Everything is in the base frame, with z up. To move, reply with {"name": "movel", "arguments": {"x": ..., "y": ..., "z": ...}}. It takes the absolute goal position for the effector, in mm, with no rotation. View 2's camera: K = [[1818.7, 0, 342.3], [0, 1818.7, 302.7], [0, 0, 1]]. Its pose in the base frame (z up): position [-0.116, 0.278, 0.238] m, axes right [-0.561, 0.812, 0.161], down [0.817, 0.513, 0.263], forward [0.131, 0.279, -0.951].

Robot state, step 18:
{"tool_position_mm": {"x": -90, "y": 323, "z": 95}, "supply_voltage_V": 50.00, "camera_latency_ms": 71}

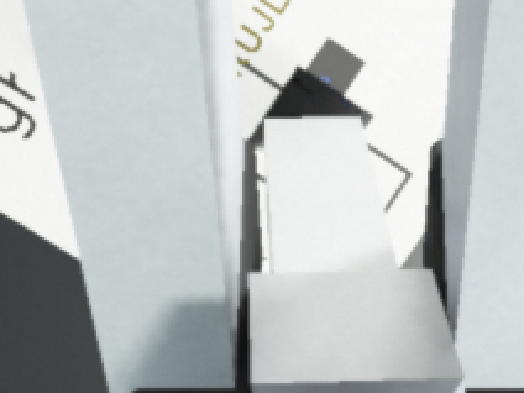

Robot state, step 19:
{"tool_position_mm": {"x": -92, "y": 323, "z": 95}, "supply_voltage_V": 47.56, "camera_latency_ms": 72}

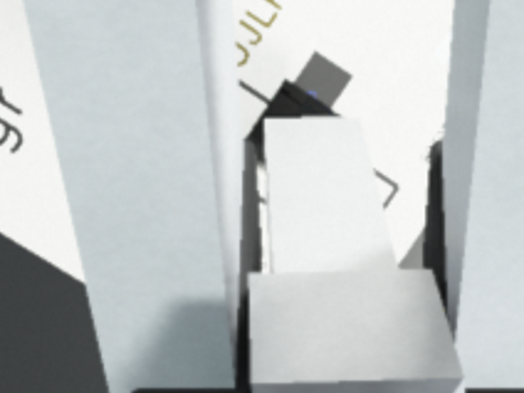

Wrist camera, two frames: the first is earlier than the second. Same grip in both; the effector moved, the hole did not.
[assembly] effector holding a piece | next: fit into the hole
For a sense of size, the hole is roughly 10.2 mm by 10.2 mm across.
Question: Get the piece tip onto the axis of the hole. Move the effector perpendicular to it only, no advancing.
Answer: {"name": "movel", "arguments": {"x": -92, "y": 323, "z": 95}}
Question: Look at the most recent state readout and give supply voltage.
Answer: 47.56 V
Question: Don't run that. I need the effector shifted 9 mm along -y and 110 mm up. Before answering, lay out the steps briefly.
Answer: Now at {"x": -92, "y": 323, "z": 95}
Move by {"x": 0, "y": -9, "z": 110}
x: -92 + 0 = -92
y: 323 - 9 = 314
z: 95 + 110 = 205
Answer: {"name": "movel", "arguments": {"x": -92, "y": 314, "z": 205}}
